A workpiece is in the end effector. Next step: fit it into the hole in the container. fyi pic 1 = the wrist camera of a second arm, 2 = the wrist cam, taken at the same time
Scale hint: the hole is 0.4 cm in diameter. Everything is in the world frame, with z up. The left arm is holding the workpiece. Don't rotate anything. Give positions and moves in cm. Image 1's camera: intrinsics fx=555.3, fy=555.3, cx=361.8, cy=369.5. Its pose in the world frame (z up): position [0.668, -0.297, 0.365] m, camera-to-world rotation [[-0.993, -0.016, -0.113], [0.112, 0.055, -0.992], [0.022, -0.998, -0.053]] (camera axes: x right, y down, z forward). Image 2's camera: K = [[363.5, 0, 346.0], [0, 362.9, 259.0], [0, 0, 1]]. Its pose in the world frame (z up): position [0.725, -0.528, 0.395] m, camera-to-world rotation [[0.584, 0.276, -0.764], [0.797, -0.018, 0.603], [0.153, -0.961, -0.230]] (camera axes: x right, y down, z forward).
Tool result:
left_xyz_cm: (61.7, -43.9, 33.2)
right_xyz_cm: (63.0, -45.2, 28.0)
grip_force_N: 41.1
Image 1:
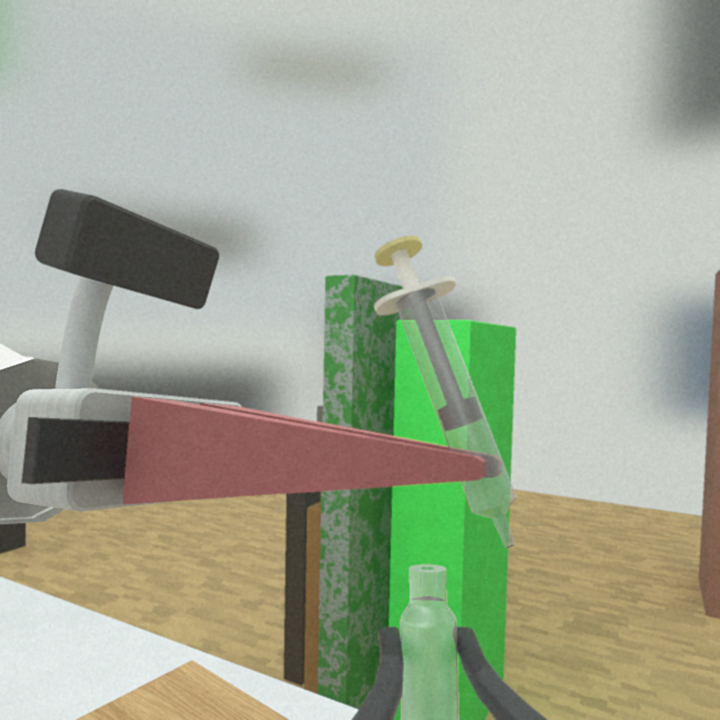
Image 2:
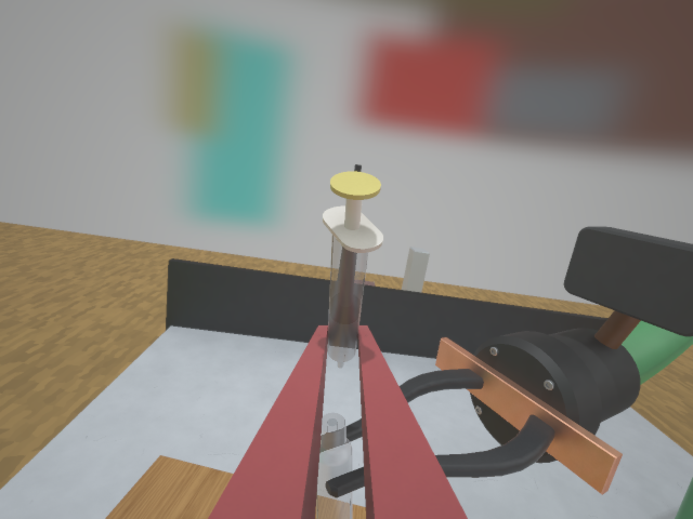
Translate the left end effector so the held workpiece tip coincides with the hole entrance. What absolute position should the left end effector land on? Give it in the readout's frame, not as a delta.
(63.5, -45.4, 32.1)
